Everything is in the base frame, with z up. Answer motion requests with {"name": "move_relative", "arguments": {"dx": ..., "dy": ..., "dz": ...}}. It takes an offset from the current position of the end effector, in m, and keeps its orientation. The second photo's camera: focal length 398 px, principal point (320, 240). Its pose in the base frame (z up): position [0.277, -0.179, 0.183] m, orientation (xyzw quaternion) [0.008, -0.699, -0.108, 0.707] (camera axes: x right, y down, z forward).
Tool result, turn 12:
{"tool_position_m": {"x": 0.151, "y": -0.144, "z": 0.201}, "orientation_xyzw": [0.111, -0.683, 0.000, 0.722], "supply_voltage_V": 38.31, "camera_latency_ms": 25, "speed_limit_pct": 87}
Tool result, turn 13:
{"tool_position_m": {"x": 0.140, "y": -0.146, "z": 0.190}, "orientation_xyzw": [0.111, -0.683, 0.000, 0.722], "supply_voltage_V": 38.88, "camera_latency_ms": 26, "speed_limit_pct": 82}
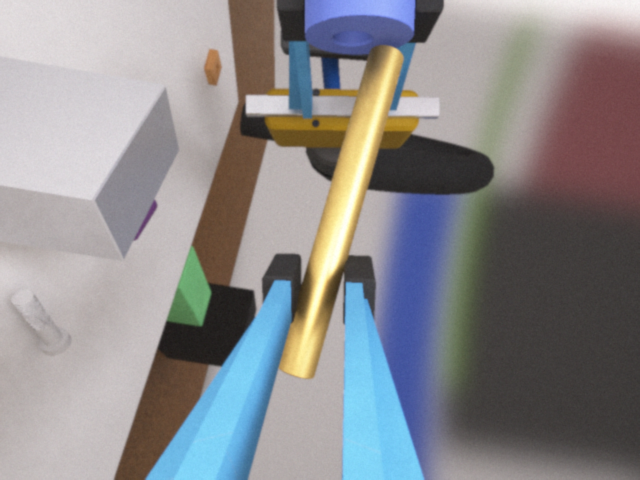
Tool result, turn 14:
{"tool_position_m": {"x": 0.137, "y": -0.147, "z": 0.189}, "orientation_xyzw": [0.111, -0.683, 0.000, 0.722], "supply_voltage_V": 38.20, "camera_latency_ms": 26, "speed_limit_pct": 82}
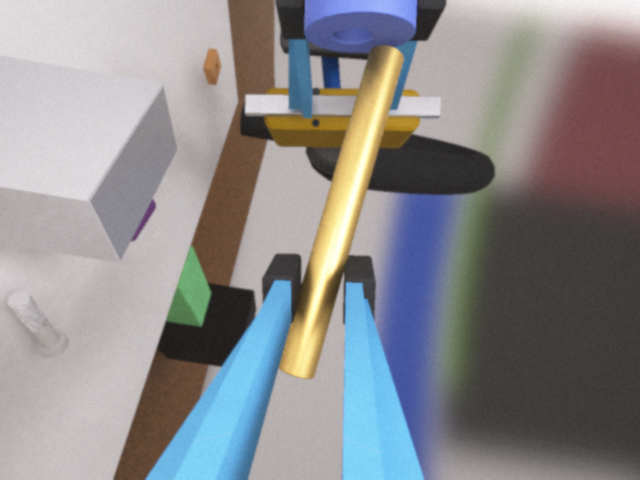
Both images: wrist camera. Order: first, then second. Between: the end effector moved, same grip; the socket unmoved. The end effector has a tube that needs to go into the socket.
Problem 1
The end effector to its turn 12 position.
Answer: {"name": "move_relative", "arguments": {"dx": 0.014, "dy": 0.003, "dz": 0.012}}

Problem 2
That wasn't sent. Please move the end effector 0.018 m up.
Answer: {"name": "move_relative", "arguments": {"dx": 0.000, "dy": 0.000, "dz": 0.018}}
